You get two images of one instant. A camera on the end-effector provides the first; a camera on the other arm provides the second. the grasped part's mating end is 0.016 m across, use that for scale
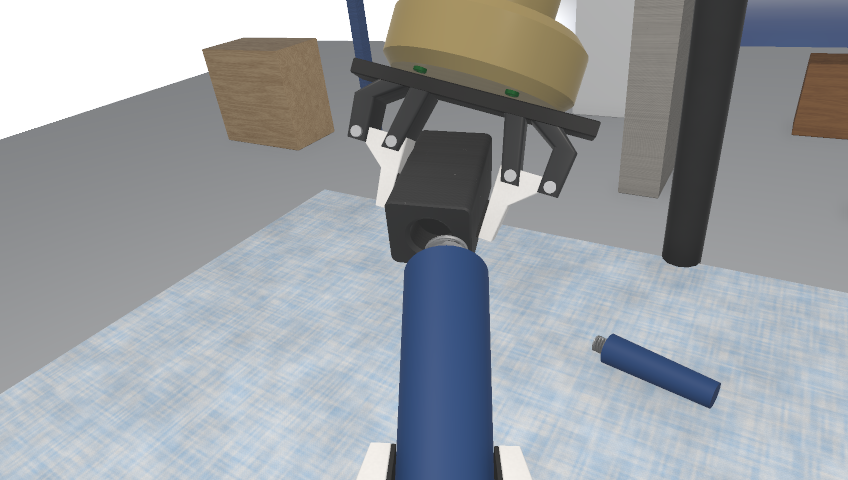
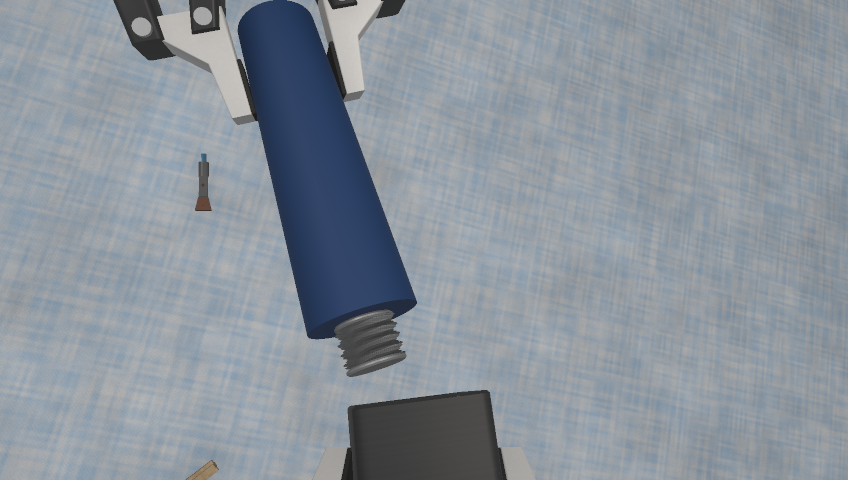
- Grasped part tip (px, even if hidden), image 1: [446, 250]
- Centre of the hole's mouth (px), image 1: [430, 238]
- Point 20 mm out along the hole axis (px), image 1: [417, 274]
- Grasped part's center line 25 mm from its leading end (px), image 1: [445, 304]
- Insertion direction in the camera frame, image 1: [0.23, -0.63, 0.74]
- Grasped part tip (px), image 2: [377, 367]
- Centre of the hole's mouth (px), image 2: [411, 398]
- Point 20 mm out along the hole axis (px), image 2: [403, 318]
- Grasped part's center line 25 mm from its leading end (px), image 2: [349, 273]
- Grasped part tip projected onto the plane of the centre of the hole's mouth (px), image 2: [380, 402]
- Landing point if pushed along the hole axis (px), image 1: [450, 235]
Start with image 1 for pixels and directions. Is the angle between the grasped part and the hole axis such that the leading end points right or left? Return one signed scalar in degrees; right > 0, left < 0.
-12
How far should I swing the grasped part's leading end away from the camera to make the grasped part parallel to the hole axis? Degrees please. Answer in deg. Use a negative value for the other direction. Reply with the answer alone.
1
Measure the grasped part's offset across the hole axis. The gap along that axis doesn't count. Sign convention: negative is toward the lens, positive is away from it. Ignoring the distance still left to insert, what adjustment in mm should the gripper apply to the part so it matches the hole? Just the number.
4.6
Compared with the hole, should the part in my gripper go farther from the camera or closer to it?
It should go farther from the camera.
